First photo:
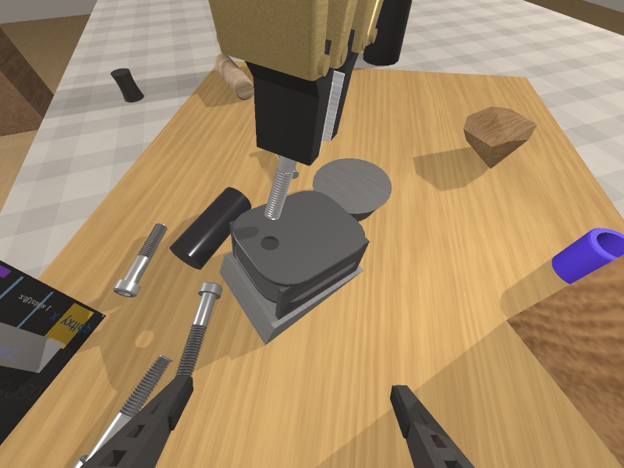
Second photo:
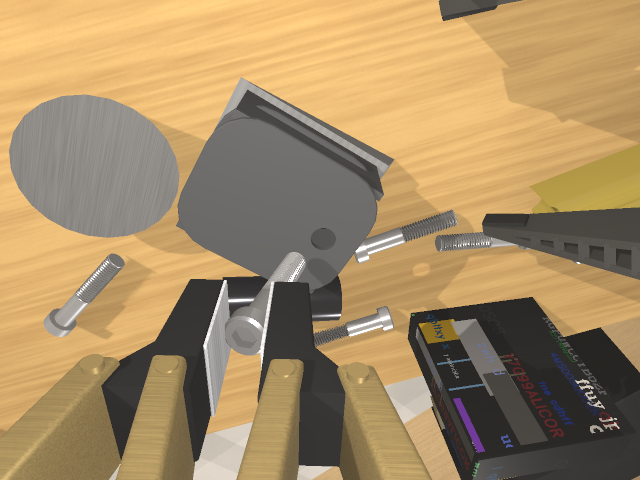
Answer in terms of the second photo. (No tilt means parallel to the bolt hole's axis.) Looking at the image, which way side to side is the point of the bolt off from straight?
Right

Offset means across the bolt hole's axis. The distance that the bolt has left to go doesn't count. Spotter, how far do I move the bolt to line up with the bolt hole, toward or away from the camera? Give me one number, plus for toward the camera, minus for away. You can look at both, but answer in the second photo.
+4.8 mm

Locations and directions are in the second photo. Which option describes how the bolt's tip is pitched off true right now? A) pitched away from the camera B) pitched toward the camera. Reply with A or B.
A

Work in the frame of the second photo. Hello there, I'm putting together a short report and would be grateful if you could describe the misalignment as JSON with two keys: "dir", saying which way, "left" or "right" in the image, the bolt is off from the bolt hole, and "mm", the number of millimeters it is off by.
{"dir": "left", "mm": 9.5}
